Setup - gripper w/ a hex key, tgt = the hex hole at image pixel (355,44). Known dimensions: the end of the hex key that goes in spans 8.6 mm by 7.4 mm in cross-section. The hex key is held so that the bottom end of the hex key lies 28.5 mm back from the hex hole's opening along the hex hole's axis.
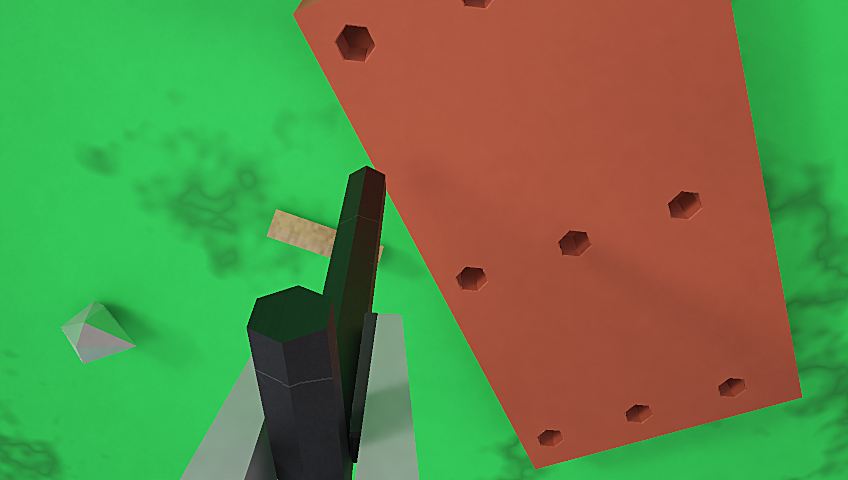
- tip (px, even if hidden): [368, 182]
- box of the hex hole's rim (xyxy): [336, 25, 374, 61]
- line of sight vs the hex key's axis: 29°
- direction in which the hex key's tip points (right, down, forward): [0.01, -0.55, 0.83]
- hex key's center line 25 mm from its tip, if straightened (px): [357, 249]
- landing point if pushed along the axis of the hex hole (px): [377, 127]
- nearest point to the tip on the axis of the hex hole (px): [341, 88]
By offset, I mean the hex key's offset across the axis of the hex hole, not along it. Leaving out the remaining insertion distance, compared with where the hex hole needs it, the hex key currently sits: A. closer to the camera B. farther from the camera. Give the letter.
B
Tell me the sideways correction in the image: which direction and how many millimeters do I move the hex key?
Left, 9.2 mm
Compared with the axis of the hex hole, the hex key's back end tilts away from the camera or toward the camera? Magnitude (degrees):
1° away
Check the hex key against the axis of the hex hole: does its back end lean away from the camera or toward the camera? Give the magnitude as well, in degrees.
1° away
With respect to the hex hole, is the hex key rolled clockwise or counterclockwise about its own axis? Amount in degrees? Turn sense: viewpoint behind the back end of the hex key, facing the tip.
23° clockwise
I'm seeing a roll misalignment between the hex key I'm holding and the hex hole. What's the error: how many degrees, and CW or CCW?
23° CW
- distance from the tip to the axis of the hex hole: 20.8 mm
